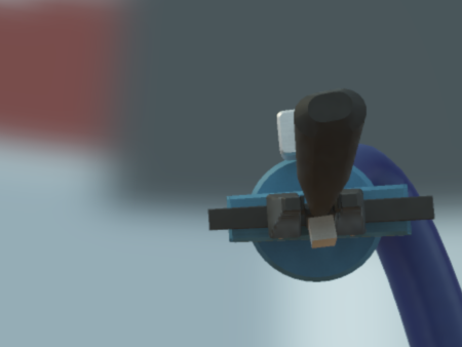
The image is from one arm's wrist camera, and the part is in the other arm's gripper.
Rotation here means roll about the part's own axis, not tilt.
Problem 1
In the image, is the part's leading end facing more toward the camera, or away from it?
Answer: toward
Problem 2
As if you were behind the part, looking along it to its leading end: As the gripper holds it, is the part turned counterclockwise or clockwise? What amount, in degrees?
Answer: clockwise, 5°
